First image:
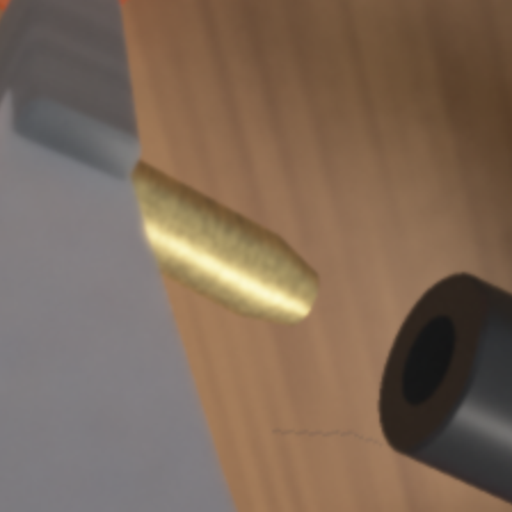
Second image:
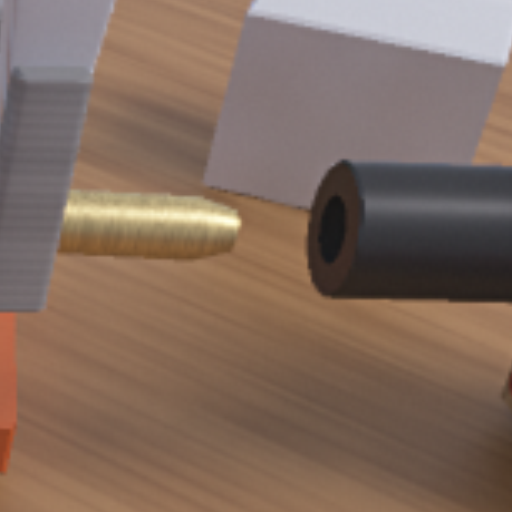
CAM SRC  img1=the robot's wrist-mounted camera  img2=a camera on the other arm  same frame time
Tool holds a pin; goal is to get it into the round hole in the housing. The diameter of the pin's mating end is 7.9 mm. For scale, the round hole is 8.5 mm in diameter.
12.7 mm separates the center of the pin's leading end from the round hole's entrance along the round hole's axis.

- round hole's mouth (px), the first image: (428, 359)
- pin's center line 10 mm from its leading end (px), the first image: (206, 247)
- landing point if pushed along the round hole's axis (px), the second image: (331, 234)
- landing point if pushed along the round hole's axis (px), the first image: (426, 356)
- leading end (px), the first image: (302, 298)
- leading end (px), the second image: (231, 231)
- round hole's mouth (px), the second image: (332, 229)
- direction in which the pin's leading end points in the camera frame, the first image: [0.86, 0.48, 0.15]
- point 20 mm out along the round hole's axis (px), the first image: (231, 268)
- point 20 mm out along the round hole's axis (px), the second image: (176, 224)
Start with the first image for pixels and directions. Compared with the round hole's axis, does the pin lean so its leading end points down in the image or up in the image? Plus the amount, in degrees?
down, 3°
